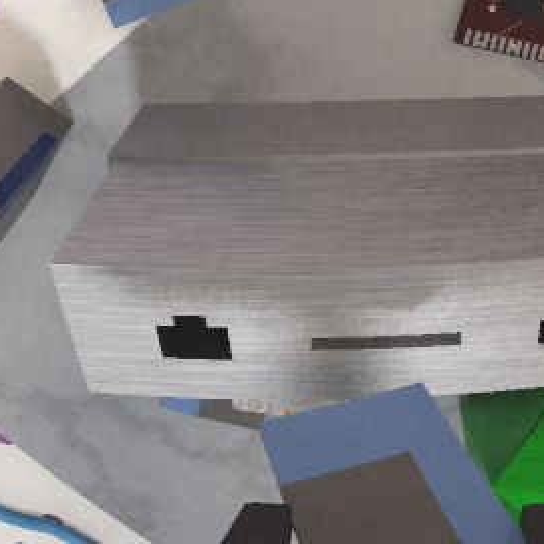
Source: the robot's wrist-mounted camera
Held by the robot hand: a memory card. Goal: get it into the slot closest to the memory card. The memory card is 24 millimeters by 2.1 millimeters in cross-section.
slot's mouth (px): x=386, y=342
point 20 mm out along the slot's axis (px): x=393, y=431
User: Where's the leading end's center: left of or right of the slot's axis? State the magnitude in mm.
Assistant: 7.1 mm left
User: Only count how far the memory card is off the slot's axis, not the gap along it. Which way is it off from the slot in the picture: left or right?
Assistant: Left
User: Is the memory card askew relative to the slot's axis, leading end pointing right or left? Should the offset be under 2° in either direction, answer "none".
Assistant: left
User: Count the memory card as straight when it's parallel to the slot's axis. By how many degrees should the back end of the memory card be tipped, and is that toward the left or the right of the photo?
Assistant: 18°, toward the left.
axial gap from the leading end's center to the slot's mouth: 17.7 mm
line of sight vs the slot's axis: 41°
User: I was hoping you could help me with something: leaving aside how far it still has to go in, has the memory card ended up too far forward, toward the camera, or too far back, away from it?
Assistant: forward
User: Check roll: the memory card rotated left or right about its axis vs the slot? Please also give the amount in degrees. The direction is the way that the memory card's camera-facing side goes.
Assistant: 0°
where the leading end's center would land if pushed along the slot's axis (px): x=341, y=328
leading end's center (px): x=341, y=406
